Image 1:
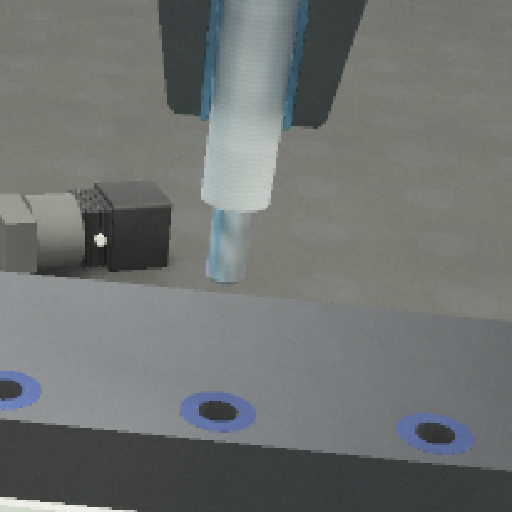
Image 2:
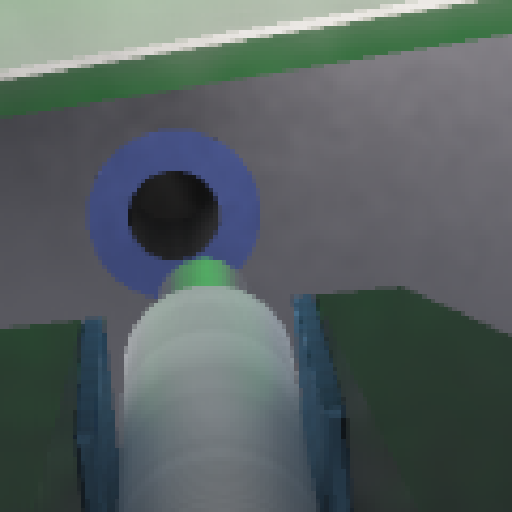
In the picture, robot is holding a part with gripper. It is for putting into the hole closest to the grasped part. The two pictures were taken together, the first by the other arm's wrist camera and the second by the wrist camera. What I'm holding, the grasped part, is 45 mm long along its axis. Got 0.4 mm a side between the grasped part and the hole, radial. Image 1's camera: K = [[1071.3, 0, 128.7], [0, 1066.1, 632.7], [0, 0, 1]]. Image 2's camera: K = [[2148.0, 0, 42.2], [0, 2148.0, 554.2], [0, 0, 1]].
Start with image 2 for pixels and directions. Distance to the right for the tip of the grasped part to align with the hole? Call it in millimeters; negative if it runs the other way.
-1.5
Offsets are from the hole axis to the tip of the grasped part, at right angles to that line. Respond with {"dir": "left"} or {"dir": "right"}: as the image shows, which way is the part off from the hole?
{"dir": "right"}
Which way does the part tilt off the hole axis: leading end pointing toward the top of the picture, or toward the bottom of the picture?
up
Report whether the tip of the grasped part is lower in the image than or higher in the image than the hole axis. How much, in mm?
higher, 0.3 mm
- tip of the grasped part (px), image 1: (224, 280)
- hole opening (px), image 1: (218, 411)
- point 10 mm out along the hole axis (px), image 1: (225, 351)
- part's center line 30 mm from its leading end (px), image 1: (256, 39)
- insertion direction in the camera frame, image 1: [-0.06, 0.73, 0.68]
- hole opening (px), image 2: (173, 215)
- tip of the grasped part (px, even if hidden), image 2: (204, 299)
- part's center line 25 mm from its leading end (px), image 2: (214, 468)
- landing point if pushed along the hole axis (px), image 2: (196, 212)
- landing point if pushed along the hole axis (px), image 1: (207, 410)
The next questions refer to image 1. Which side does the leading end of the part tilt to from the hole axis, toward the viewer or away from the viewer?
toward
